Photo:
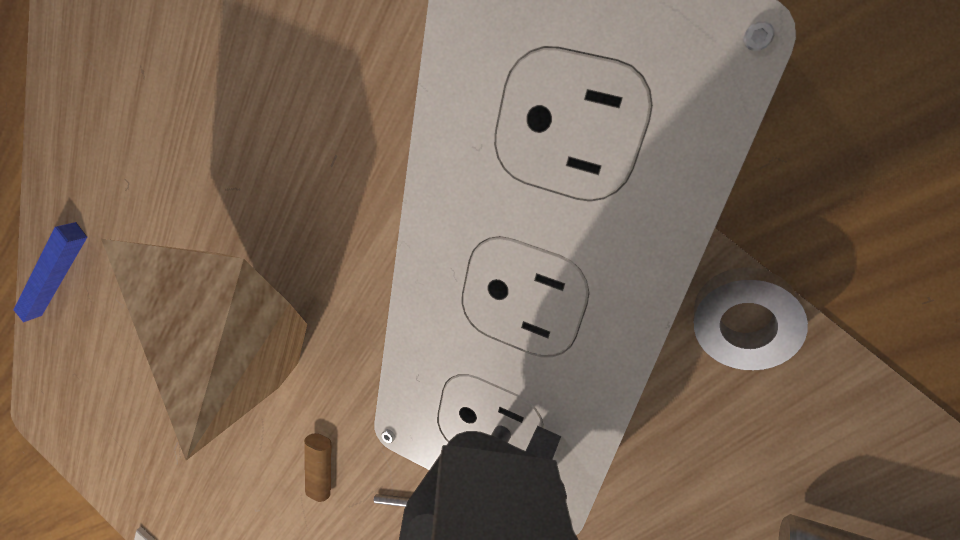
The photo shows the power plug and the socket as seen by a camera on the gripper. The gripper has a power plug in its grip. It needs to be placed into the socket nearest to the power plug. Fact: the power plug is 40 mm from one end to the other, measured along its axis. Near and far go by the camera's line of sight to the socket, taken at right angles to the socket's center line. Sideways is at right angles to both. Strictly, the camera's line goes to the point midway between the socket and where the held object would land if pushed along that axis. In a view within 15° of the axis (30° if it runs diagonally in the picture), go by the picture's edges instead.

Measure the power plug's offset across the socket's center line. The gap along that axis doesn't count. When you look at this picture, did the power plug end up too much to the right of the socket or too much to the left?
right
